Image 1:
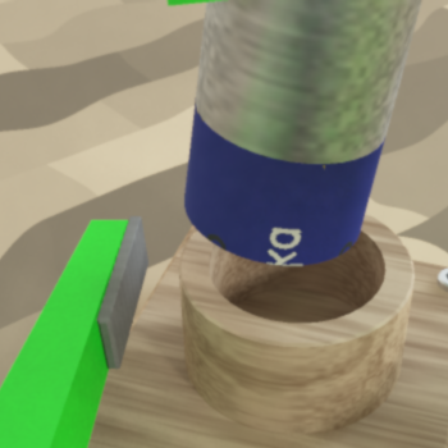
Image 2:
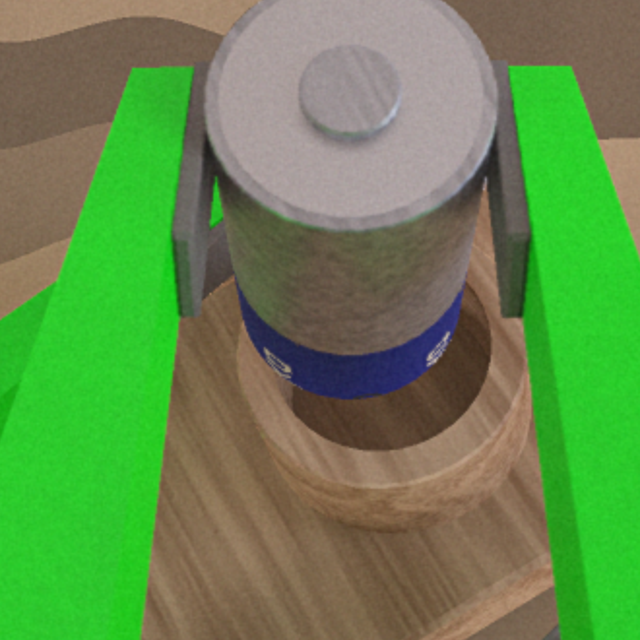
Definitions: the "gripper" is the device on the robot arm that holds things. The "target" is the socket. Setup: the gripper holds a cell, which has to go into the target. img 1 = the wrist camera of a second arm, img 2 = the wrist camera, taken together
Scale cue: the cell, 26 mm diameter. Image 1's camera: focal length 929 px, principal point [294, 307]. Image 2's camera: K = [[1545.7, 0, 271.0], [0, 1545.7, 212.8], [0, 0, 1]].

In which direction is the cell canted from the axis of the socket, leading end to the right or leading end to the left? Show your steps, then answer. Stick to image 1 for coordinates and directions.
Leading end at [273, 212]
20 mm back along its center line: [296, 87]
If it were straight, that would be at [275, 88]
The difference has a component of 21.3 px to the right
At about 7.6 px/mm, that's 21.3 / 7.6 = 2.8 mm
Its back end leans asin(2.8 / 20) = 8° that way, so its leading end points to the left
=> Left
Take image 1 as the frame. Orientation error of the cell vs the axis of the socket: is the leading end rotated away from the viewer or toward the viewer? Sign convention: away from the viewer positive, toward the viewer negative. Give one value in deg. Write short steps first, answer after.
If it were straight, the cell would be seen about 54° from end-on
It's seen about 56° from end-on
Its back end leans 56 - 54 = 2° away from the viewer, so its leading end points toward the viewer
=> -2
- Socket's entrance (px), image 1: [297, 263]
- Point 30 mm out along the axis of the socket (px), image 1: [304, 85]
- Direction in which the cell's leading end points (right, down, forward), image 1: [-0.17, 0.75, 0.64]
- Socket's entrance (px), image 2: [380, 345]
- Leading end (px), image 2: [349, 294]
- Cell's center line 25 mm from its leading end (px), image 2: [350, 209]
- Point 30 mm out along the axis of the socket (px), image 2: [351, 234]
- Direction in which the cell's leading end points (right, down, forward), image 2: [0.05, 0.40, 0.92]
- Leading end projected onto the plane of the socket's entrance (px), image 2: [359, 325]
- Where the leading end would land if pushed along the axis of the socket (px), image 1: [272, 262]
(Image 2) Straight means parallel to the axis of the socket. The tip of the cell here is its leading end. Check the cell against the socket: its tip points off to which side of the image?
Left
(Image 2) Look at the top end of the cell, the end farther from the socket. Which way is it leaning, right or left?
Right
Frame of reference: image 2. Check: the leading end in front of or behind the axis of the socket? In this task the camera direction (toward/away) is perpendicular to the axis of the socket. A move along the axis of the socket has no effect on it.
Behind
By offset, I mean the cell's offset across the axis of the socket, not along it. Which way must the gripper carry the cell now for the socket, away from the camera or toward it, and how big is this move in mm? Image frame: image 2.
Toward the camera, 3.3 mm.
